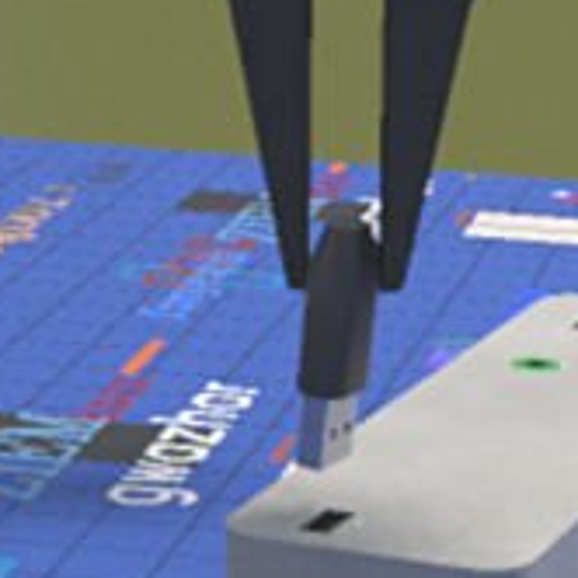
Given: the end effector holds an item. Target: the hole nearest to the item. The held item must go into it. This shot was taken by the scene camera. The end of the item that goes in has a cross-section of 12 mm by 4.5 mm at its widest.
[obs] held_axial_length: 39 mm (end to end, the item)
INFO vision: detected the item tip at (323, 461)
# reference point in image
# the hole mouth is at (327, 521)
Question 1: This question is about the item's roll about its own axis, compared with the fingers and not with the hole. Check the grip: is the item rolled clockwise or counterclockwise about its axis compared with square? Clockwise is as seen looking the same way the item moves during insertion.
Clockwise
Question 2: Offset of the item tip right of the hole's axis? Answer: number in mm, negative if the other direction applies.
-1
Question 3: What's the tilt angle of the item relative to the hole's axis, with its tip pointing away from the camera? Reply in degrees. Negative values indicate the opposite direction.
+1
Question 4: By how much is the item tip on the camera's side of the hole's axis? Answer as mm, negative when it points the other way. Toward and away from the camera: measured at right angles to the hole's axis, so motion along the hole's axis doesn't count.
-3
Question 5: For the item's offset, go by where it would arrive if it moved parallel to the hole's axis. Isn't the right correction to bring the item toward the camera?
Yes
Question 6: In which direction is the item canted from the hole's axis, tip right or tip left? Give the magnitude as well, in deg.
5° left
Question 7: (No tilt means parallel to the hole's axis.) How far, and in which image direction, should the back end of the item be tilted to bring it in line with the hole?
5° to the left
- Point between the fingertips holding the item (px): (343, 285)
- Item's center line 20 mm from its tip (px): (336, 340)
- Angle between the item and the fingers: 5°
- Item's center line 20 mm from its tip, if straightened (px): (325, 338)
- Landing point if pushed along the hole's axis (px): (323, 515)
